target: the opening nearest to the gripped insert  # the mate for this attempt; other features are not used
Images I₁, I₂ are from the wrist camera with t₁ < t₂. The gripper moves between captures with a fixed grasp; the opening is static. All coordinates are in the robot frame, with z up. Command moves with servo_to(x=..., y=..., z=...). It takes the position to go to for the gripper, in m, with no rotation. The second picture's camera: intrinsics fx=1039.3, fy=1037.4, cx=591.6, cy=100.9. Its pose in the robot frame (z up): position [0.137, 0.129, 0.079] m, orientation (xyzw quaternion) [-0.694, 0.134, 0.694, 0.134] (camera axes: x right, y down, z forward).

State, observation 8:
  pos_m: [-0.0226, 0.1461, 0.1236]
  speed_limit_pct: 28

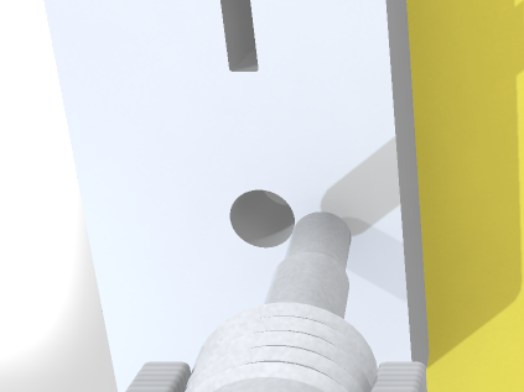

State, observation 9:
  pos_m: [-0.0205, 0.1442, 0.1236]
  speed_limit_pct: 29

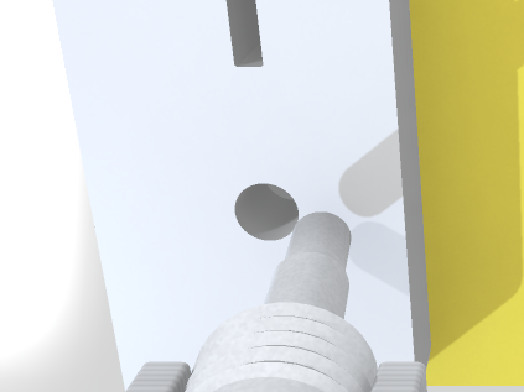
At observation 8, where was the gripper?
[-0.0226, 0.1461, 0.1236]
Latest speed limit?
29%
